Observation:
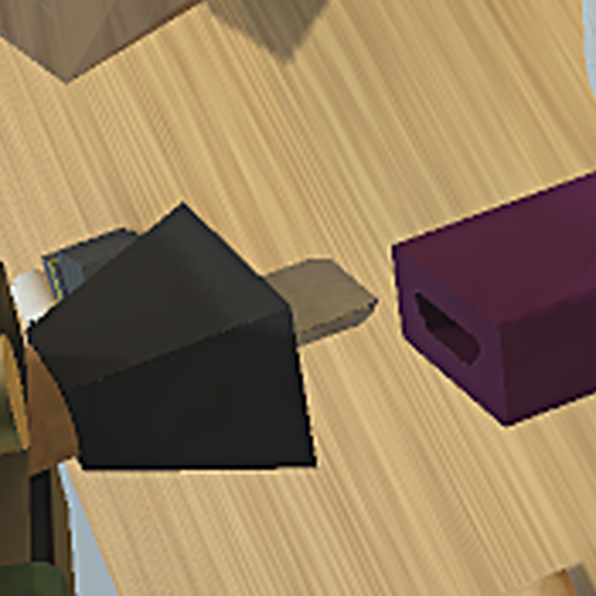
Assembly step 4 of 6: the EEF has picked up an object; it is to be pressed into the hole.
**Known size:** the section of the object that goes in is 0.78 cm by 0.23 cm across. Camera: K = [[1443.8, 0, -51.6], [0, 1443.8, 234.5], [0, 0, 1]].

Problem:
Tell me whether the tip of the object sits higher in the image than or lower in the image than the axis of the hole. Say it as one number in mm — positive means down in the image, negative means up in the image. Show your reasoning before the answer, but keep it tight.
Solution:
Tip at (354, 289), hole at (446, 332)
Gap along the axis ≈ 9.0 mm
Pushed straight in, it lands at (472, 246)
Its miss has a component of 72.2 px up in the image
Scale that way ≈ 14.09 px/mm
Offset = 72.2 / 14.09 = 5.1 mm
So: -5.1
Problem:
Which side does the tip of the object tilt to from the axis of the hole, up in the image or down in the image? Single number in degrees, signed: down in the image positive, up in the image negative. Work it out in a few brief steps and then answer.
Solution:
Tip at (354, 289)
20 mm back along its center line: (82, 388)
If it were straight, that would be at (82, 388)
The difference has a component of 0.0 px down in the image
At about 15.14 px/mm, that's 0.0 / 15.14 = 0.0 mm
Its tail end leans asin(0.0 / 20) = 0° that way
So: 0
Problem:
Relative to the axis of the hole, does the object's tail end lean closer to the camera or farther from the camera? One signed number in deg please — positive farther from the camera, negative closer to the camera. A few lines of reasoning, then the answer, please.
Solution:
Tip at (354, 289)
20 mm back along its center line: (82, 388)
If it were straight, that would be at (82, 388)
The difference has a component of 0.0 px farther from the camera
At about 2.51 px/mm, that's 0.0 / 2.51 = 0.0 mm
Its tail end leans asin(0.0 / 20) = 0° that way
So: 0
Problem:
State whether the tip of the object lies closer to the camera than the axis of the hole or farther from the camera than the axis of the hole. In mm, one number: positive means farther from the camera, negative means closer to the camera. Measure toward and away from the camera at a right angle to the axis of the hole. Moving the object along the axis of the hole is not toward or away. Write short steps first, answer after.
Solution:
Tip at (354, 289), hole at (446, 332)
Gap along the axis ≈ 9.0 mm
Pushed straight in, it lands at (472, 246)
Its miss has a component of 57.8 px closer to the camera
Scale that way ≈ 5.95 px/mm
Offset = 57.8 / 5.95 = 9.7 mm
So: -9.7
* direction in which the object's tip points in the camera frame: [0.94, -0.33, 0.11]
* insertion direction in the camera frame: [0.94, -0.33, 0.11]
